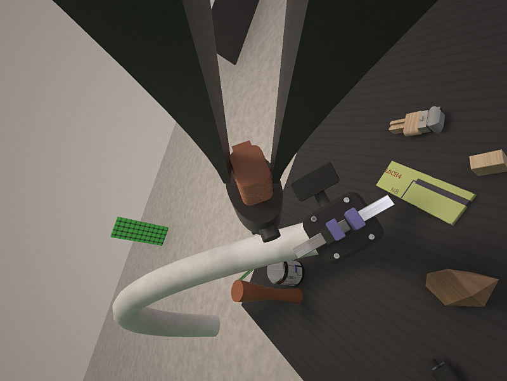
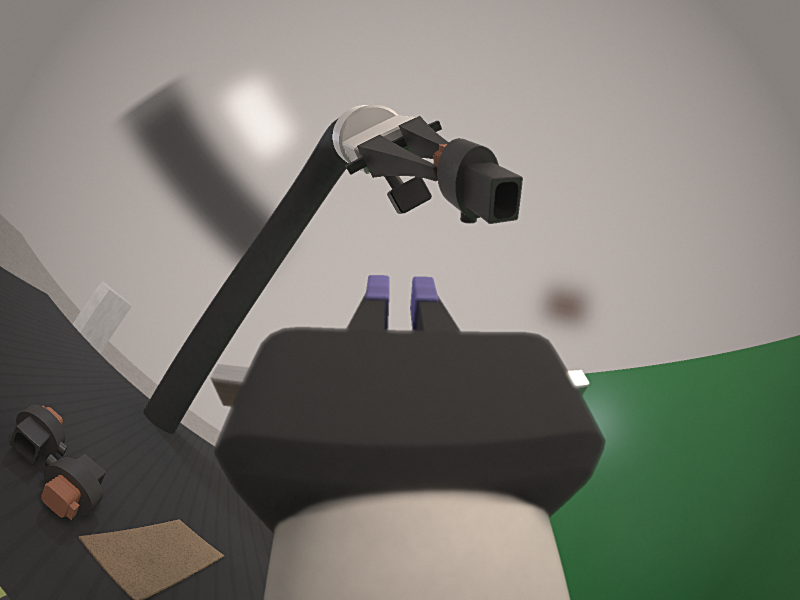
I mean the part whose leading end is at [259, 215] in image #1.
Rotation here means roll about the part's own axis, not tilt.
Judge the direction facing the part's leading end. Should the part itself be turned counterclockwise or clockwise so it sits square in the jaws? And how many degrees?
19.5° counterclockwise
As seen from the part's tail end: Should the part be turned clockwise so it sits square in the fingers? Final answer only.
Yes
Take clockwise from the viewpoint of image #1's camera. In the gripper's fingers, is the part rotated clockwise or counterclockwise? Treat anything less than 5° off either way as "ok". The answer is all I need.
Counterclockwise
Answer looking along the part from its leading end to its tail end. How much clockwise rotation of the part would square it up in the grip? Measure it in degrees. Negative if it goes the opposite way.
-19.5
